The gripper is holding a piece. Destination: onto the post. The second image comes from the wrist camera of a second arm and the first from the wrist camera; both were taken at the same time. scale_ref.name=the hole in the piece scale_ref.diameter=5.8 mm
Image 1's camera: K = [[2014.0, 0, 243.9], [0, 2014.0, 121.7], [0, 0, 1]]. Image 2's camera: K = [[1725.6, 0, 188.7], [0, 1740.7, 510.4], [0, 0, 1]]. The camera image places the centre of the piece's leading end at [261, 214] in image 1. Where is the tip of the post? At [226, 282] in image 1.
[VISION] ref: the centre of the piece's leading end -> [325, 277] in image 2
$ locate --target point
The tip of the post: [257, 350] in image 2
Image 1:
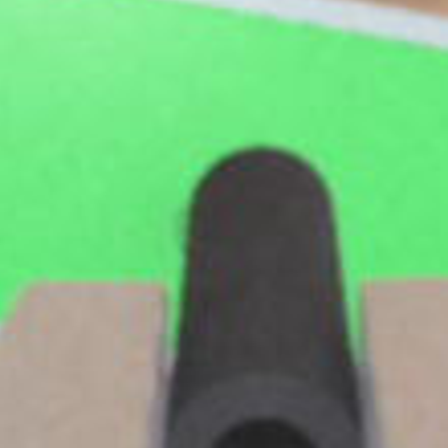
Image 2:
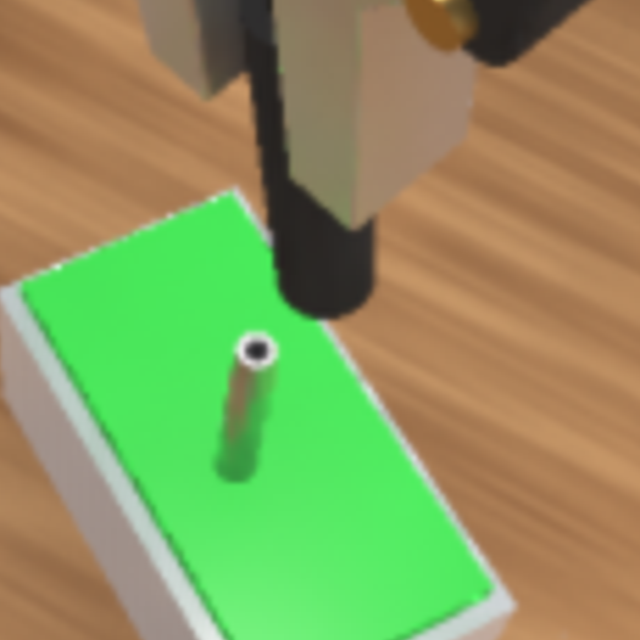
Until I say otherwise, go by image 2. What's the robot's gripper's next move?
Tilt the piece's back end 10° right and 4° away from the camera, pivoting on its leading end. Shift the piece 5 mm left and 4 mm toward the camera. Then slide it straight on.
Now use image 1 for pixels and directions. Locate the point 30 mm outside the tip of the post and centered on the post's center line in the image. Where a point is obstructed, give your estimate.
[267, 375]
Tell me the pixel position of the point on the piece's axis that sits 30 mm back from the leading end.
[263, 377]
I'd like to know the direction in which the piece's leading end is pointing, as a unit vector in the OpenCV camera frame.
[0.00, -0.25, 0.97]
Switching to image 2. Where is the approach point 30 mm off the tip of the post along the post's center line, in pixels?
[289, 178]
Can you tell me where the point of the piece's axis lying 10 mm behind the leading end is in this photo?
[321, 222]
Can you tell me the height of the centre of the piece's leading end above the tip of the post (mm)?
10 mm
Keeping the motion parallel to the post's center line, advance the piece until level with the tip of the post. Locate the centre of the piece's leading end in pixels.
[313, 327]
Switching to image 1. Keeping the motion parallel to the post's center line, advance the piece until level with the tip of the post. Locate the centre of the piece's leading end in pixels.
[248, 195]
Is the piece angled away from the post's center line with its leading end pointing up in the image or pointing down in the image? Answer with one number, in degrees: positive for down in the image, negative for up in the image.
-9
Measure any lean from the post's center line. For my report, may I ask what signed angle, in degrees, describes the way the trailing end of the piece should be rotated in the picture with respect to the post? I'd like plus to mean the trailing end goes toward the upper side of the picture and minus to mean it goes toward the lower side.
+9°
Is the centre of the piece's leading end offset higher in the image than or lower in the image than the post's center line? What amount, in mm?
higher, 7 mm
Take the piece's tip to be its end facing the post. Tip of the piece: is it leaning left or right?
Right.
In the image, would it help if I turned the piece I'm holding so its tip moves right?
No
